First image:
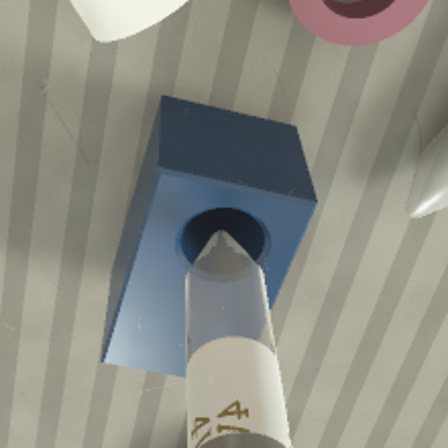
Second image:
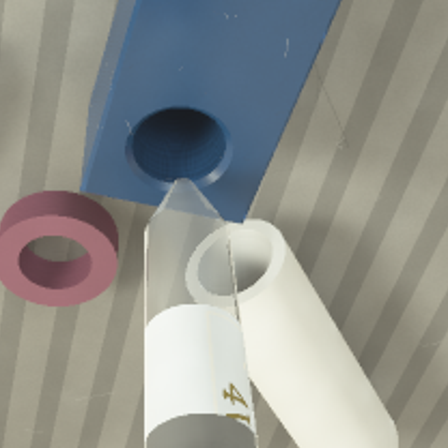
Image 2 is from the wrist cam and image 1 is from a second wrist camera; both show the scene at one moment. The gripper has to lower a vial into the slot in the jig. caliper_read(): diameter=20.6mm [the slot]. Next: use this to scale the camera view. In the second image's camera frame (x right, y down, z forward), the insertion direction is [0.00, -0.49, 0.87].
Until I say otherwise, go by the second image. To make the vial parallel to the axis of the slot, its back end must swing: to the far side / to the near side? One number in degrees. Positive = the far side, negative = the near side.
-2
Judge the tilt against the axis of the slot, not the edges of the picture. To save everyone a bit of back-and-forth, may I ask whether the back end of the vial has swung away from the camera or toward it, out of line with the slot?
Away
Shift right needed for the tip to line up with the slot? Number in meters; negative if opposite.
-0.0004
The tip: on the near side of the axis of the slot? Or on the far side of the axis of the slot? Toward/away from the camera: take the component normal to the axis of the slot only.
far side
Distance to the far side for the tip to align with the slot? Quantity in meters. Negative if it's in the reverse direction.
-0.0059
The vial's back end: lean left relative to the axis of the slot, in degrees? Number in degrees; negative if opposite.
0
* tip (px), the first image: [220, 238]
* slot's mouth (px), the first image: [223, 245]
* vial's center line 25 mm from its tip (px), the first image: [227, 316]
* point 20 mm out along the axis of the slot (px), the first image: [227, 306]
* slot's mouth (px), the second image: [179, 150]
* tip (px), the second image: [183, 185]
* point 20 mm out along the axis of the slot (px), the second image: [183, 213]
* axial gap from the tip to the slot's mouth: 0.0045 m
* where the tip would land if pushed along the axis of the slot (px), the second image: [182, 172]
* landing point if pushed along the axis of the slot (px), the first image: [220, 226]
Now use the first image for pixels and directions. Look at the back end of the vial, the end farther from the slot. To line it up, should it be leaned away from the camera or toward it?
Away
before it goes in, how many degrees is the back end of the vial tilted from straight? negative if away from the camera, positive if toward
+2°
